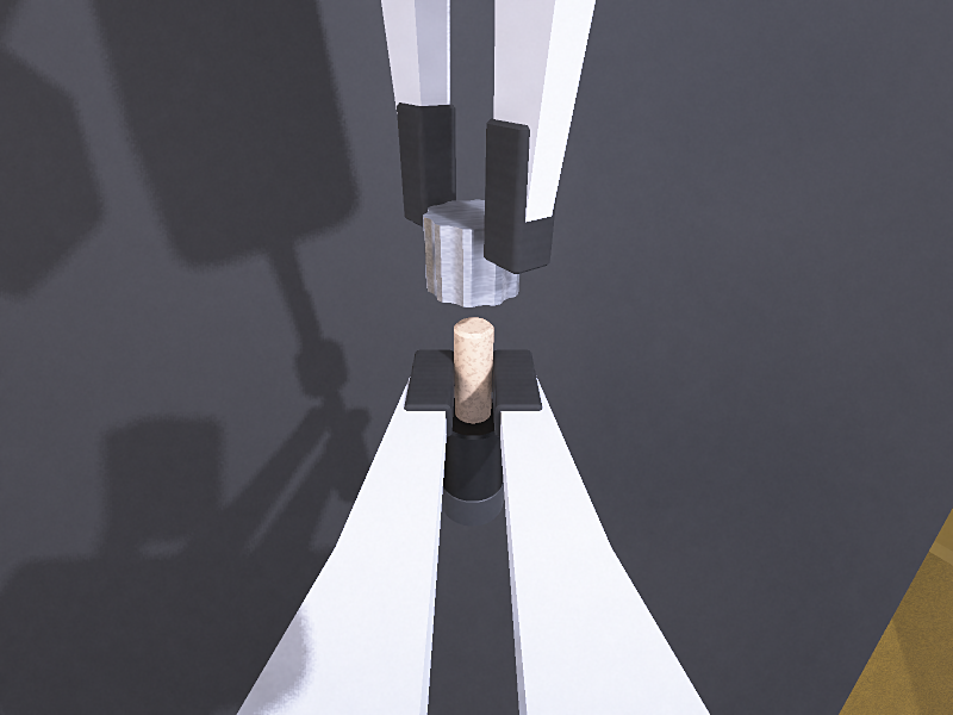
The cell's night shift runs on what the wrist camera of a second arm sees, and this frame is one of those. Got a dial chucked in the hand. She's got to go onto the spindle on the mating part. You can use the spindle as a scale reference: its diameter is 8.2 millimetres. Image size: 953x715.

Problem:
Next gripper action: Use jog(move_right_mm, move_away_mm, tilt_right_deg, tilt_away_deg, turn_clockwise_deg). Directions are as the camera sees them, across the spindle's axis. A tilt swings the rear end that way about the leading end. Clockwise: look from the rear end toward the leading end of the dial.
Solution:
jog(0.1, 0.0, 0, 0, 0)
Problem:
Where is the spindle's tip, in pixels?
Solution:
(473, 325)
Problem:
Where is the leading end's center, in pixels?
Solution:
(473, 286)
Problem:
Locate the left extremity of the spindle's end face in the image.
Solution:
(457, 325)
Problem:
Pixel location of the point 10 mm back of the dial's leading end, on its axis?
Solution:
(473, 235)
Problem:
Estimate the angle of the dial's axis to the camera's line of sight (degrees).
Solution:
65°
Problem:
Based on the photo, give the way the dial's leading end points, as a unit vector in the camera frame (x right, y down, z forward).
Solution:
[-0.01, 0.83, 0.55]
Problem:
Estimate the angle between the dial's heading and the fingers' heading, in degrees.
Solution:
0°
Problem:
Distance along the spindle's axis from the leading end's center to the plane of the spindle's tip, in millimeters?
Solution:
8.6 mm
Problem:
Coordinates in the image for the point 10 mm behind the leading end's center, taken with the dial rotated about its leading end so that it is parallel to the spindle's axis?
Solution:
(473, 235)
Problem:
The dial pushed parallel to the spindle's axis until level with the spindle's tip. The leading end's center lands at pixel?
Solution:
(473, 325)
